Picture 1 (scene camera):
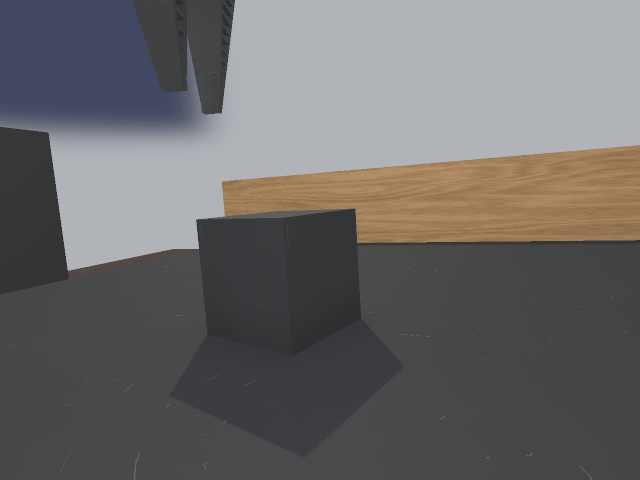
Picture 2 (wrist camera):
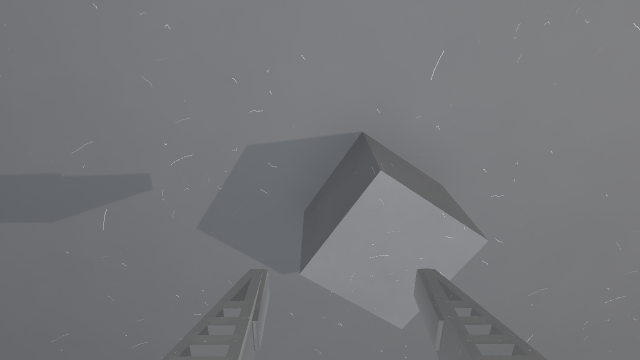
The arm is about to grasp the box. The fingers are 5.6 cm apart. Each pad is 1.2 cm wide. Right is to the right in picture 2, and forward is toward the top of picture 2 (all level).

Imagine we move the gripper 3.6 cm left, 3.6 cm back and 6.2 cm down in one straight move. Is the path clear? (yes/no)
yes
